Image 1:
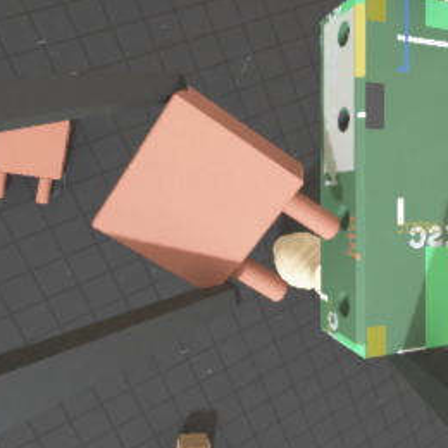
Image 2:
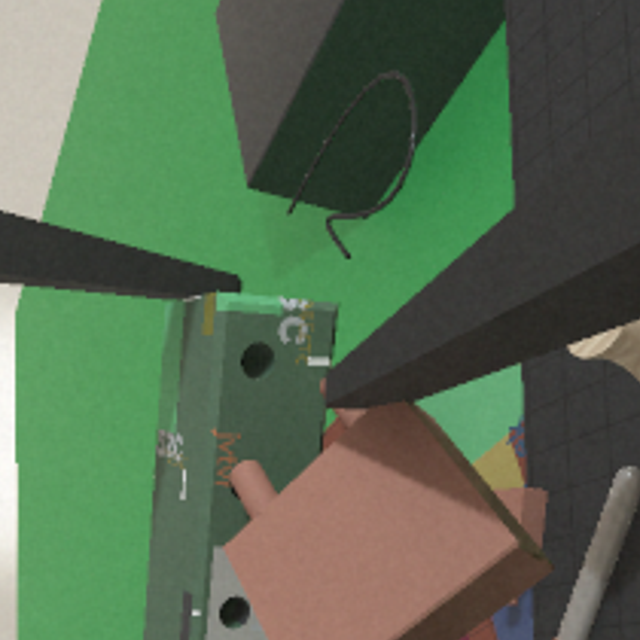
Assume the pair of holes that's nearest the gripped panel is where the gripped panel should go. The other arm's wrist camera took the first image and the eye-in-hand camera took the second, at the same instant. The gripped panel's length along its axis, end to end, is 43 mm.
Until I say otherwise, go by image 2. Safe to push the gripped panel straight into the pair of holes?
Not yet. Tilt the gripped panel's rear end 32° up in the image and 10° toward the camera, pivoting on its tip. Turn it 28° counterclockwise, as seen from its rear end. Move the gripped panel 2.6 mm toward the camera. Then guide it straight in.
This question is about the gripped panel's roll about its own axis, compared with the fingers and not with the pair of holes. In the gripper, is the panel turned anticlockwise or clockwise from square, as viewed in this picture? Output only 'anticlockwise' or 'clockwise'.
clockwise
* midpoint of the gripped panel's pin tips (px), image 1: (308, 262)
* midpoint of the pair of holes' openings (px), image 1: (343, 261)
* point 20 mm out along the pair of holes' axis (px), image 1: (257, 266)
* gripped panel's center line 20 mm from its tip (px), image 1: (232, 214)
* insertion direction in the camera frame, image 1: [0.92, 0.00, 0.39]
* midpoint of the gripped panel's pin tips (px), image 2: (287, 426)
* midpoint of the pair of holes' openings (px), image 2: (252, 423)
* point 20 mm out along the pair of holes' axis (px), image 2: (309, 432)
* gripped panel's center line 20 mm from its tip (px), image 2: (344, 515)
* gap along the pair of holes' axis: 7.5 mm
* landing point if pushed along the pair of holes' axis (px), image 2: (267, 423)
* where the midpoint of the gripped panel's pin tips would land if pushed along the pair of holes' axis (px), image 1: (338, 260)
